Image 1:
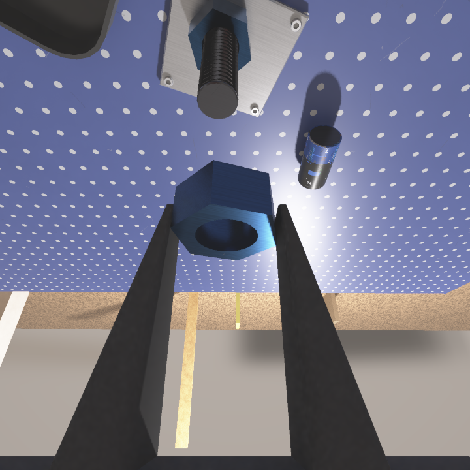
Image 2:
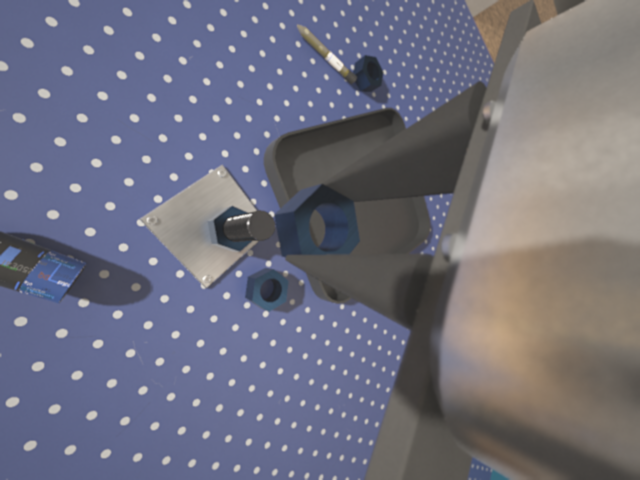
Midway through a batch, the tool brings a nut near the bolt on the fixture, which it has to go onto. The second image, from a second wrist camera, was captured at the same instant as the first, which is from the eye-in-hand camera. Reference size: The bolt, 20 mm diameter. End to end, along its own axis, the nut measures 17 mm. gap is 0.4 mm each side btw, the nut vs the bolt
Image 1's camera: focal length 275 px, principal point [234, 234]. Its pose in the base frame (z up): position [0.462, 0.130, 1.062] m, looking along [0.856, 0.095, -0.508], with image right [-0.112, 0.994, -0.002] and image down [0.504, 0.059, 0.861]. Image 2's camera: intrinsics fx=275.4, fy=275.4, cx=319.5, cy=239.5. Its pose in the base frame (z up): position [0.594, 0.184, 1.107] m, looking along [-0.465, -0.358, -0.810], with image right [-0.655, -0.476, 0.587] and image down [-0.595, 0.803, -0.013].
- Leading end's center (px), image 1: [227, 196]
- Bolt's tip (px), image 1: [217, 102]
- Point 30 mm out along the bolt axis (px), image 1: [215, 147]
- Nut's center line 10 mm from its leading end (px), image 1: [226, 219]
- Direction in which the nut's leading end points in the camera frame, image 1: [0.00, -0.86, 0.51]
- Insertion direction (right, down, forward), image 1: [0.00, -0.86, 0.51]
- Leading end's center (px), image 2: [307, 229]
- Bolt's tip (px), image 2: [262, 225]
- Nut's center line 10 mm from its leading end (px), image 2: [320, 228]
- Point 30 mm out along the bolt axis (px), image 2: [284, 222]
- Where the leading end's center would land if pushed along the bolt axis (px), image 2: [258, 233]
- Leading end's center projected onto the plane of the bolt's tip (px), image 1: [229, 101]

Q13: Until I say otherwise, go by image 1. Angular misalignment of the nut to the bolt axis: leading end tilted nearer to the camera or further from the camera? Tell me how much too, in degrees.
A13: 0°

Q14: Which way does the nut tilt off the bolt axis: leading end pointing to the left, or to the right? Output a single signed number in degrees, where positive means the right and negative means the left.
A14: 0

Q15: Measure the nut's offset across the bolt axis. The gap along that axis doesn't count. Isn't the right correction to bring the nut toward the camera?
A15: No

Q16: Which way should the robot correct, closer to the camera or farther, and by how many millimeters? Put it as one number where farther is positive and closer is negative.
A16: +1 mm
